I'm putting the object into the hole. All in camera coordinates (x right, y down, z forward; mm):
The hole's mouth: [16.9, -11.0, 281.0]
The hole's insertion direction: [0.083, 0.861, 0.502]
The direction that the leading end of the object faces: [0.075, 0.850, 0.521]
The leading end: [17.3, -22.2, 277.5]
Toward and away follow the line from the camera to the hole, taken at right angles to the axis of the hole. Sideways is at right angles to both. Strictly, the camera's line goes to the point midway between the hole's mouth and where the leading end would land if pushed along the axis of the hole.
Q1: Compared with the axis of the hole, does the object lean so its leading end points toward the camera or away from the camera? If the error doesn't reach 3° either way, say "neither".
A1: neither
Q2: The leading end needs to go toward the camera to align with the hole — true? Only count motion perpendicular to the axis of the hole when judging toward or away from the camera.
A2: Yes
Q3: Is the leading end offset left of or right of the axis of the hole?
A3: Right
